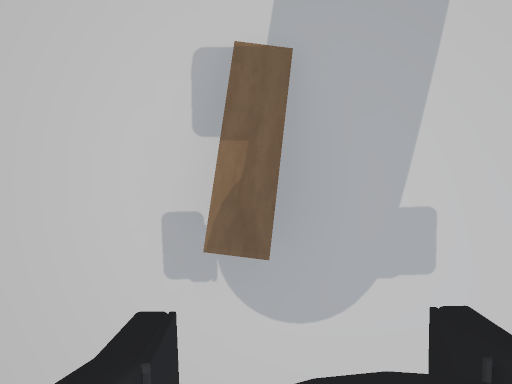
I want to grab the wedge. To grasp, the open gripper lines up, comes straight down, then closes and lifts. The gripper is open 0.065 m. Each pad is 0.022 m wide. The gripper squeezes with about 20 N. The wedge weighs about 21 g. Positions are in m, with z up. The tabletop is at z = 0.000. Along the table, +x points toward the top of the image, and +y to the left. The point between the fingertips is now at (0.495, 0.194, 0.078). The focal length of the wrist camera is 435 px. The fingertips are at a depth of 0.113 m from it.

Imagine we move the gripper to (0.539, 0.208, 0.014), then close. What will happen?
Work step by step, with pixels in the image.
Open fingertips: (172, 170) and (336, 166)
Their height above the table: 0.014 m
Way in: clear.
The fingers overlap it by 0.012 m from their tips.
Width at the pads: 0.026 m
Once gripped, the pads press on it head-on.
Weight: about 21 g
Center of mass: (247, 172), 0.001 m horizontally from the middle of where it's gripped
The pads can hold that.
Answer: It's held firmly, and lifts cleanly.

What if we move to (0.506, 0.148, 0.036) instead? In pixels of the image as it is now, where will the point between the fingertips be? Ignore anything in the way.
(424, 265)
